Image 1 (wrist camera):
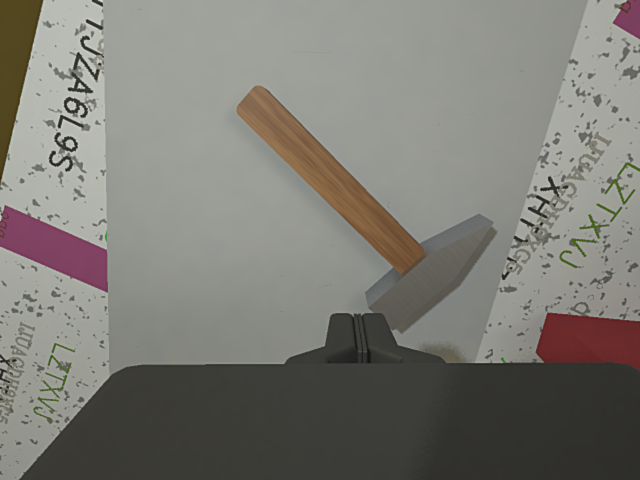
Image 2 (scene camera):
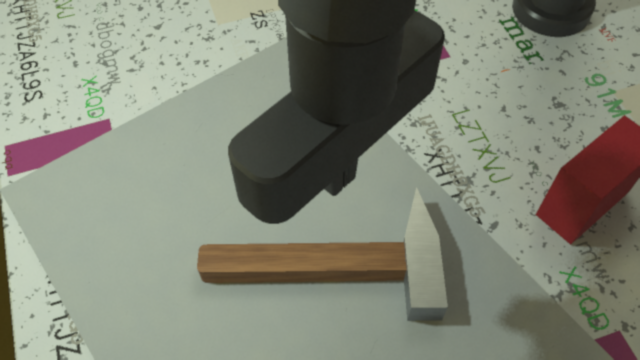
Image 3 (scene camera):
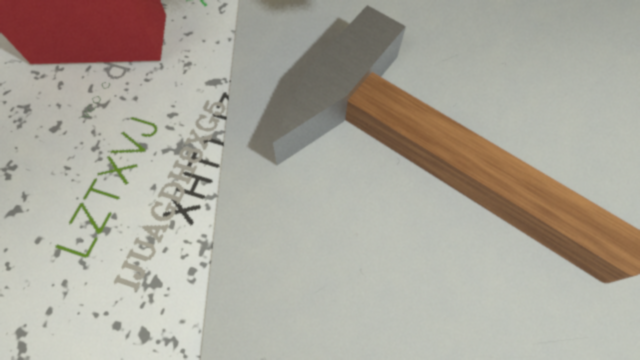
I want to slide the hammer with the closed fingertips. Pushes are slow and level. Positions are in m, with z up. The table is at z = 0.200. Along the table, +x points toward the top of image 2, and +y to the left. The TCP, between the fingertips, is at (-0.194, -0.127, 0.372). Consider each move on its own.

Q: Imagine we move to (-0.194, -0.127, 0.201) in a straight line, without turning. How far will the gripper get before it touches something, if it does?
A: About 0.150 m

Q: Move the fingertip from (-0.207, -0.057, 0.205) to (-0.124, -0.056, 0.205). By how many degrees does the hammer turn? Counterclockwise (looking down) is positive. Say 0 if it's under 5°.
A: -31

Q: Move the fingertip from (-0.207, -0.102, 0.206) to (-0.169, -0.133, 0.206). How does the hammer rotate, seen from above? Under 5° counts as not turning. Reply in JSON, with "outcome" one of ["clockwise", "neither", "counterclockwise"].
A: {"outcome": "clockwise"}

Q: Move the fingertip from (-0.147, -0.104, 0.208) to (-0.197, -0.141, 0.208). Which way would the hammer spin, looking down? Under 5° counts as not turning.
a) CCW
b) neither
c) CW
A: a

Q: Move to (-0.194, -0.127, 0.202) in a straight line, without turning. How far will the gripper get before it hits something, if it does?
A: About 0.151 m

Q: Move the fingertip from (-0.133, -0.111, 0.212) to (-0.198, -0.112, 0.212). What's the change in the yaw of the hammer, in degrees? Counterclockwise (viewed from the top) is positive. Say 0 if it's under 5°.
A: 28

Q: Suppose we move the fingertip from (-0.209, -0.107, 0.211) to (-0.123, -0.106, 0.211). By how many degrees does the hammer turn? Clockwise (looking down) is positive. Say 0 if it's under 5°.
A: 42

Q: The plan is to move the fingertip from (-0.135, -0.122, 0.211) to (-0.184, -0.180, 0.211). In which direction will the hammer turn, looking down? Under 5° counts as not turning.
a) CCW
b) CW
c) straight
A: a

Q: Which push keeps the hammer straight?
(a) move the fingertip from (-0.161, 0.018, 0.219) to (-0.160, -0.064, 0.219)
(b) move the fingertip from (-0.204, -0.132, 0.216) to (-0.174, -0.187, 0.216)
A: (a)
